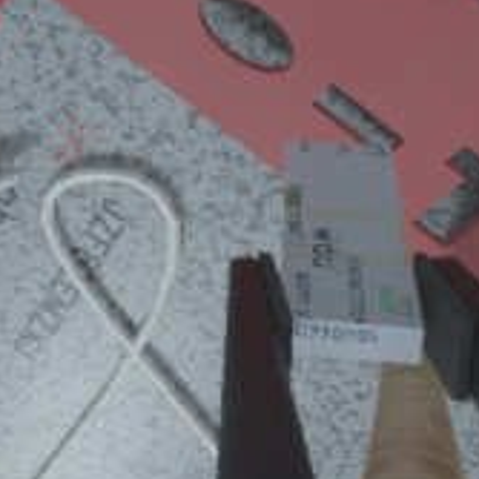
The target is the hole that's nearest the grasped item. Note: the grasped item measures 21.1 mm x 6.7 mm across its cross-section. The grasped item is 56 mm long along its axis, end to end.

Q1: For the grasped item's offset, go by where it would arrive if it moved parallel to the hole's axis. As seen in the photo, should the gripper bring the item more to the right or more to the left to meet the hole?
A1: It should bring it more to the right.
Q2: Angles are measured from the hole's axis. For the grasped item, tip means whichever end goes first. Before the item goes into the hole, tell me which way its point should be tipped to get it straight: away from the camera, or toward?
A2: Toward
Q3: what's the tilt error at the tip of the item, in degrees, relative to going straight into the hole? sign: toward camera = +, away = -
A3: -4°
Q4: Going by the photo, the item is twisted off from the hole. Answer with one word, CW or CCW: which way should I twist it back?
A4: CW
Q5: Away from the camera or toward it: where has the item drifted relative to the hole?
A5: Toward it
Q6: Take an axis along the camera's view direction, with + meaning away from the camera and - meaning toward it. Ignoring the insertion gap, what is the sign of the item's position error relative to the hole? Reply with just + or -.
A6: -
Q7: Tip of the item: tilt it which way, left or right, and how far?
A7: 4° to the right
